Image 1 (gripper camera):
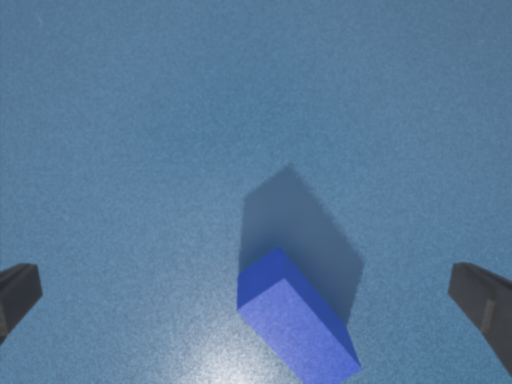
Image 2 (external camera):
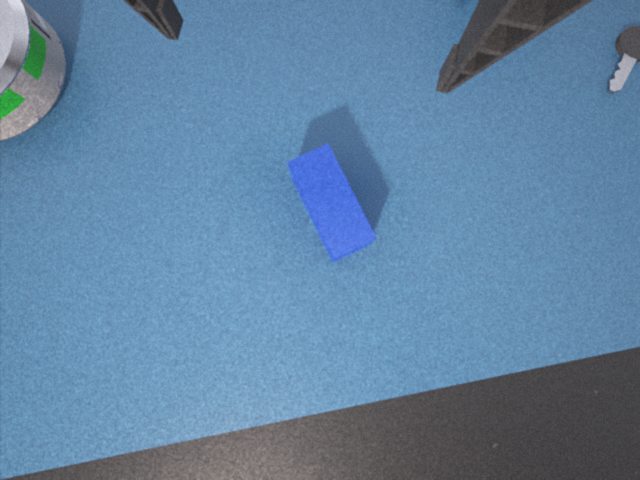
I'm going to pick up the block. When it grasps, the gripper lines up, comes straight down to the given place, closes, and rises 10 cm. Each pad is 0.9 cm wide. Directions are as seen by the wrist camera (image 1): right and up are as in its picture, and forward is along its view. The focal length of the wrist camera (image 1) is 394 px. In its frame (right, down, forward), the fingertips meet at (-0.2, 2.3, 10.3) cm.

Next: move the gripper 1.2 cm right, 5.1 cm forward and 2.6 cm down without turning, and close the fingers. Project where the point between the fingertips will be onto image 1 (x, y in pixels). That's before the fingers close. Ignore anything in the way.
(279, 316)

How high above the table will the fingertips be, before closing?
2.1 cm

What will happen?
It's held firmly, and lifts cleanly.
